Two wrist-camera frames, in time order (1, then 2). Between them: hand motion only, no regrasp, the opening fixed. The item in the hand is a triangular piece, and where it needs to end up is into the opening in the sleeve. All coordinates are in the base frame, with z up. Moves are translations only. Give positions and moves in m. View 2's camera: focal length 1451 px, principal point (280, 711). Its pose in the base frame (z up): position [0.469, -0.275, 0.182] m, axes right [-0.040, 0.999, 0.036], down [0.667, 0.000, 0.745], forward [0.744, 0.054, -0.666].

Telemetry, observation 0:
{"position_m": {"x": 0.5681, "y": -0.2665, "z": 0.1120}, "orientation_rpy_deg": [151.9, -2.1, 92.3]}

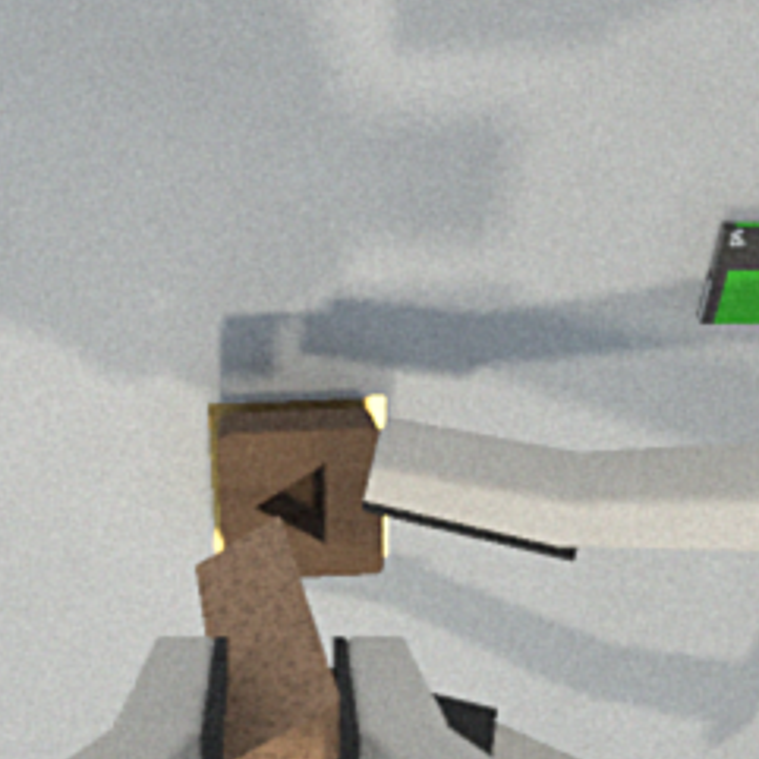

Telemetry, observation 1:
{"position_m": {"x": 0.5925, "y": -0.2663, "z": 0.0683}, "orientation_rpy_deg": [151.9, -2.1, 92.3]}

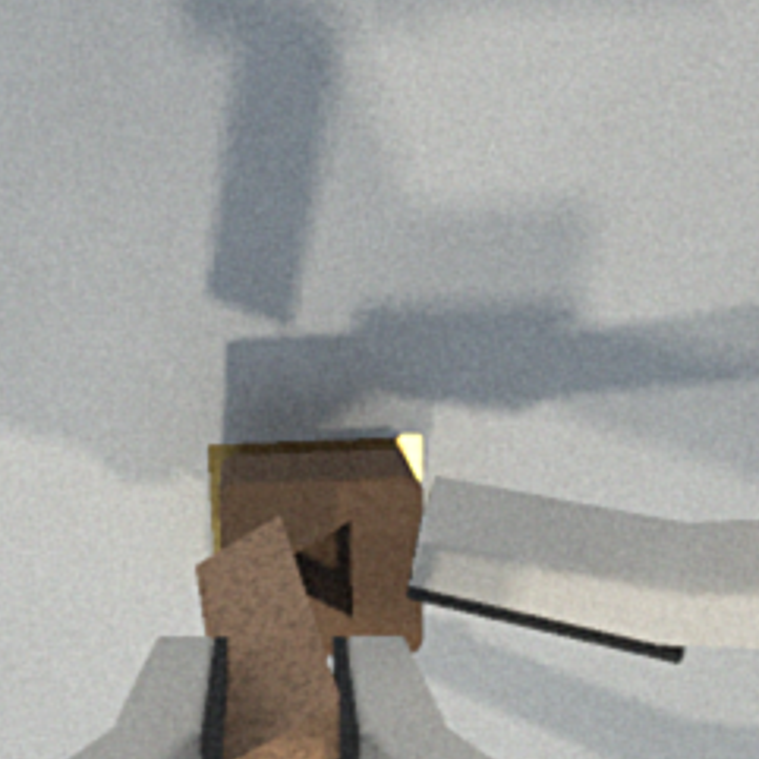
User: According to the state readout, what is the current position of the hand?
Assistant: {"x": 0.5925, "y": -0.2663, "z": 0.0683}
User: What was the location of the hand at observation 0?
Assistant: {"x": 0.5681, "y": -0.2665, "z": 0.1120}
